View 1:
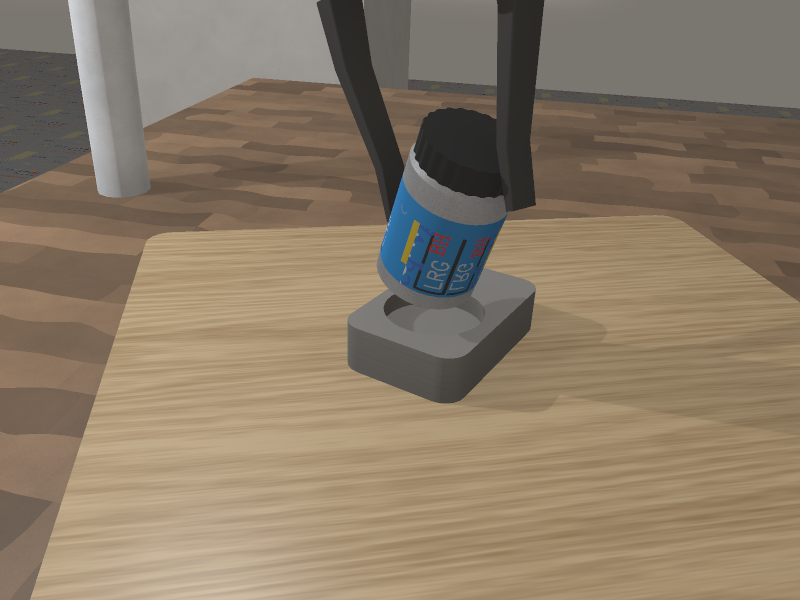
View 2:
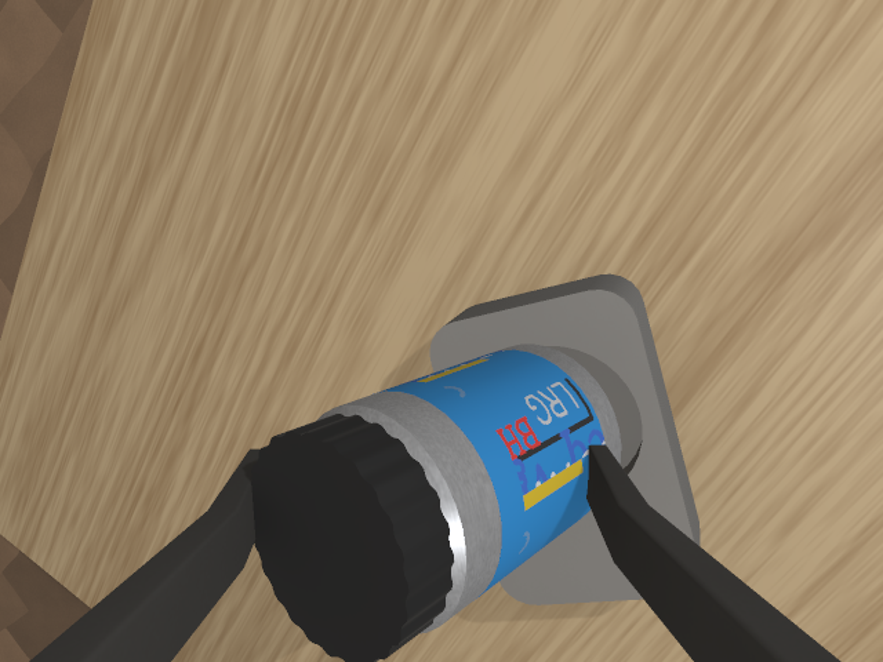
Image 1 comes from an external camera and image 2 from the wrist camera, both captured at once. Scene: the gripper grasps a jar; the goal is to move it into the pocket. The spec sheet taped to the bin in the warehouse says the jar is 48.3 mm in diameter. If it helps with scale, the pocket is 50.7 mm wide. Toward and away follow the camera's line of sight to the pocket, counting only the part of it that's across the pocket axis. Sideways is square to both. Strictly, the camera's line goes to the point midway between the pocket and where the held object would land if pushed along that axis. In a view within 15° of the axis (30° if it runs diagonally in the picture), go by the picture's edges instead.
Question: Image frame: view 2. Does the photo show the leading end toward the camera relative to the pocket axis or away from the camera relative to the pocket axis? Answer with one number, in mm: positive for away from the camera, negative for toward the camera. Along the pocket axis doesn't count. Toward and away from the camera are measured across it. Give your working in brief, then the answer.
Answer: View 2: leading end at (542, 429), pocket at (555, 426)
View 1: leading end at (424, 275), pocket at (434, 309)
Let g be the gap along the axis, d the offset away from view 2's camera, and s the offset to the right in view 2
s ≈ -2.8 mm
In view 2 it looks 2.3 mm out along the axis: 0.42 g + 0.91 d + 0.01 s = 2.3
In view 1 it looks 16.0 mm out along the axis: 0.88 g + 0.18 d + 0.44 s = 16.0
Solving: g = 21.0 mm, d = -7.2 mm
Answer: -7.2
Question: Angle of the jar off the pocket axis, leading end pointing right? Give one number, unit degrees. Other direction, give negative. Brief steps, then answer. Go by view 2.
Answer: Leading end at (542, 429)
50 mm back along its center line: (418, 496)
If it were straight, that would be at (492, 523)
The difference has a component of 80.4 px left
At about 4.76 px/mm, that's 80.4 / 4.76 = 16.9 mm
Its back end leans asin(16.9 / 50) = 20° that way, so its leading end points right
Answer: 20
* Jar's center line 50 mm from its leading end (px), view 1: (455, 192)
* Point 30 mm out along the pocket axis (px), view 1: (437, 254)
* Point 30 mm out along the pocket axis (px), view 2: (533, 470)
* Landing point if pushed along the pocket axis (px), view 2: (556, 402)
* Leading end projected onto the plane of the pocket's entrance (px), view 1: (422, 313)
